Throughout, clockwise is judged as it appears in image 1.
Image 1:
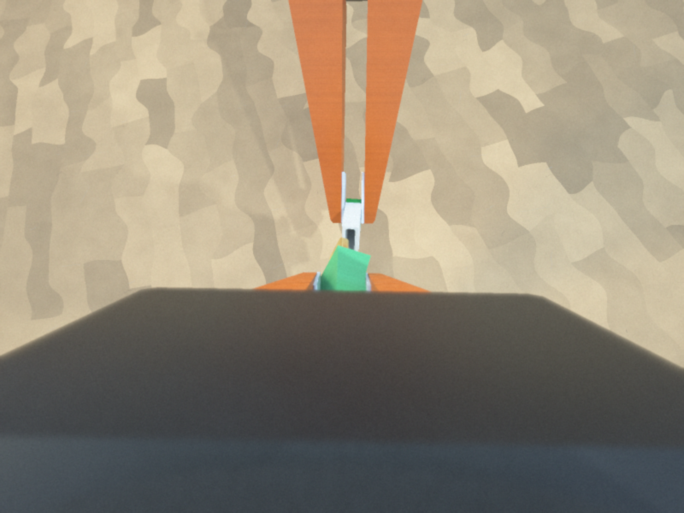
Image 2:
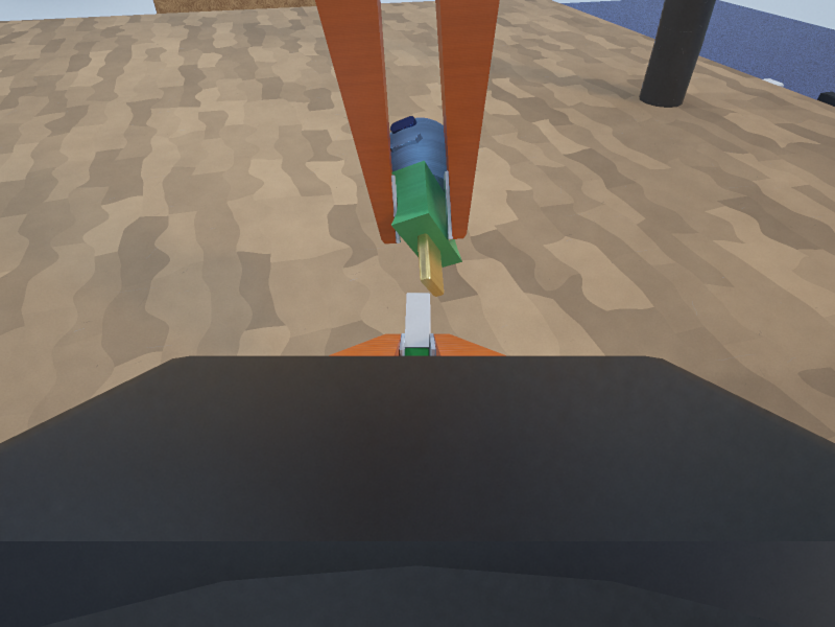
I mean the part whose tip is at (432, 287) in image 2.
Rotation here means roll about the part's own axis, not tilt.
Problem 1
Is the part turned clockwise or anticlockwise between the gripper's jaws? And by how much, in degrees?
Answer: Clockwise, 22 degrees
